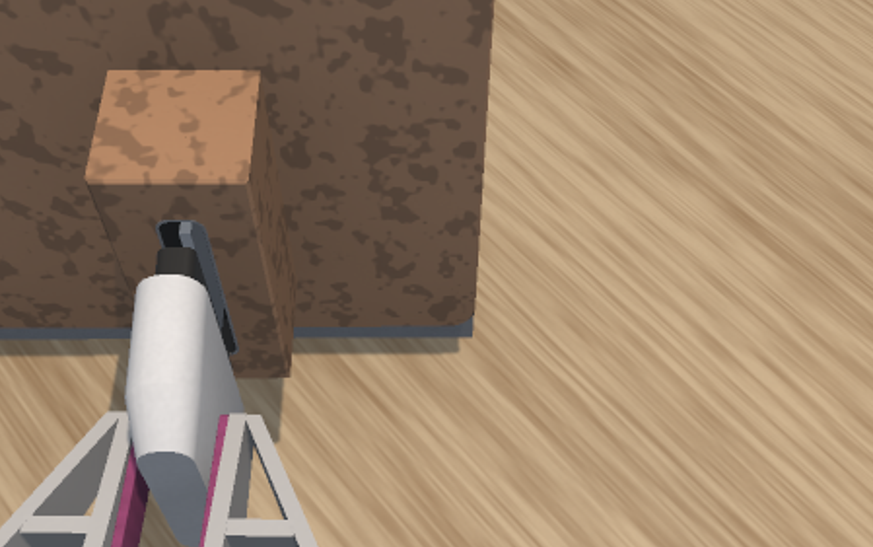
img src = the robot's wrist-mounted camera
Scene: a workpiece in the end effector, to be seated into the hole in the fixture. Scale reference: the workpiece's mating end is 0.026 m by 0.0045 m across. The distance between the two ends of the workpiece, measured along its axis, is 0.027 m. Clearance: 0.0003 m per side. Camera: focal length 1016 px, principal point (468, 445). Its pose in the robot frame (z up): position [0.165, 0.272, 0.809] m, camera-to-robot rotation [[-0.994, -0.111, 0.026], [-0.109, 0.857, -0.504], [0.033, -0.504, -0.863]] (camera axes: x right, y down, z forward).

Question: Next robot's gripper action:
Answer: Swing the workpiece's tail end 3° to the left, pivoting on its leading end. Then push it straight in.
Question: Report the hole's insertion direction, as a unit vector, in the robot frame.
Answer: [0.14, -0.99, 0.00]
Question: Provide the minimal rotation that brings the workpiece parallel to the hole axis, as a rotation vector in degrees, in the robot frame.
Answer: [0, 0, -3]
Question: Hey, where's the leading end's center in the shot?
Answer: (198, 314)
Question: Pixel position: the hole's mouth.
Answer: (200, 293)
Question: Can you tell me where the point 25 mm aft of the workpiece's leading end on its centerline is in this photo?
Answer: (186, 489)
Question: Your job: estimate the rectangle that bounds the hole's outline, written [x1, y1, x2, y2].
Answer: [160, 221, 234, 354]
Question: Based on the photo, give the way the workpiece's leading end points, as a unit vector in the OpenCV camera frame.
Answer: [-0.08, -0.87, 0.49]
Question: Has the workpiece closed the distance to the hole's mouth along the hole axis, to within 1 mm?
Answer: No
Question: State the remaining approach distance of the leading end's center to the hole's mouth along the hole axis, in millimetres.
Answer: 3.3 mm
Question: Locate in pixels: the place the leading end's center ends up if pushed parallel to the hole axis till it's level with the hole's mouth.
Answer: (200, 293)
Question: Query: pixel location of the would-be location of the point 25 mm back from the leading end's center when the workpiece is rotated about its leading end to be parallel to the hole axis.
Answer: (175, 488)
